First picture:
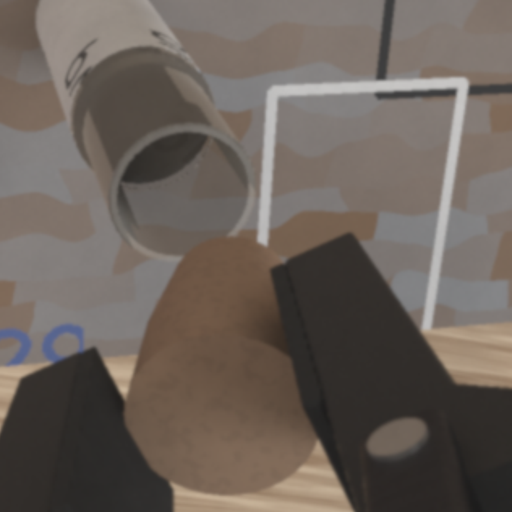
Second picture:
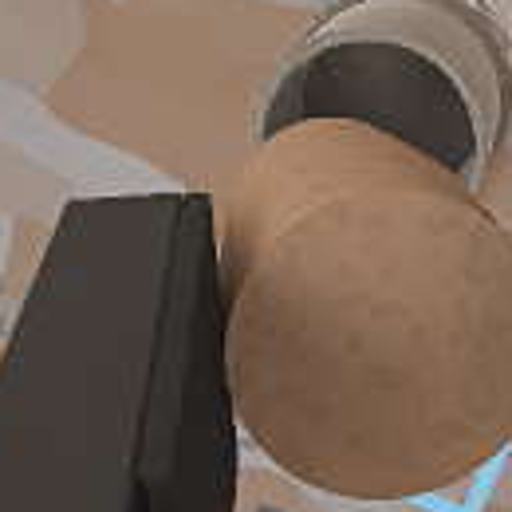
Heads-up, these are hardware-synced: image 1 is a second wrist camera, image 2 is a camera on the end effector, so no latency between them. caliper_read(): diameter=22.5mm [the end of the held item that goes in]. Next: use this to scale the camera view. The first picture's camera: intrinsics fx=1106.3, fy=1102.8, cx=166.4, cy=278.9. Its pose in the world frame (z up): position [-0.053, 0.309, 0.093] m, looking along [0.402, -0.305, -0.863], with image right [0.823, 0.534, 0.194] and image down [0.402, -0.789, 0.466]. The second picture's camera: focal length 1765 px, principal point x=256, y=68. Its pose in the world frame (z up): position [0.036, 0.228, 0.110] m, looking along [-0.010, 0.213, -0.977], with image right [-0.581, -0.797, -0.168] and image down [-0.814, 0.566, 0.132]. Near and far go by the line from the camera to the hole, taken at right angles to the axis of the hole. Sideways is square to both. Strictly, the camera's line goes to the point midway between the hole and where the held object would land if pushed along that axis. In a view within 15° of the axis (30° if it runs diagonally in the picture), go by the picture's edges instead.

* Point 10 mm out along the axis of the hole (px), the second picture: x=357, y=163

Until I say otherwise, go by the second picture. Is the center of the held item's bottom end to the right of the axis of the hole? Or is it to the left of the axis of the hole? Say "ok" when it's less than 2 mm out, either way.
ok
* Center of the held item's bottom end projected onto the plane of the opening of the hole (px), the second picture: x=368, y=145
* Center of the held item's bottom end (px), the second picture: x=328, y=212
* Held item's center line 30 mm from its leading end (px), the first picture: x=222, y=408

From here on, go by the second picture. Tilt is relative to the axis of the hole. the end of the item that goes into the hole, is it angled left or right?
left

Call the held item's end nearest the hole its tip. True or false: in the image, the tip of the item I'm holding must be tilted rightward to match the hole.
True

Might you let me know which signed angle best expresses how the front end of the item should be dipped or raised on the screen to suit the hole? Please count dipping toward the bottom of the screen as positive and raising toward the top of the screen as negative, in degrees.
+6°

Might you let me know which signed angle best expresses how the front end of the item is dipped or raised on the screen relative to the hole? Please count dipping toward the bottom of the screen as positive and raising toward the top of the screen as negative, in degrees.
-6°
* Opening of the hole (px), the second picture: x=367, y=146
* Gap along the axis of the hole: 34.3 mm
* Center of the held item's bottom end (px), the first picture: x=231, y=290
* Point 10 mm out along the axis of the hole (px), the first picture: x=196, y=219
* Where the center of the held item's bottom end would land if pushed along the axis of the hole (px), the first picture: x=183, y=196
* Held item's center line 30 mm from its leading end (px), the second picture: x=384, y=338
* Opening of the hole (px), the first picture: x=183, y=195
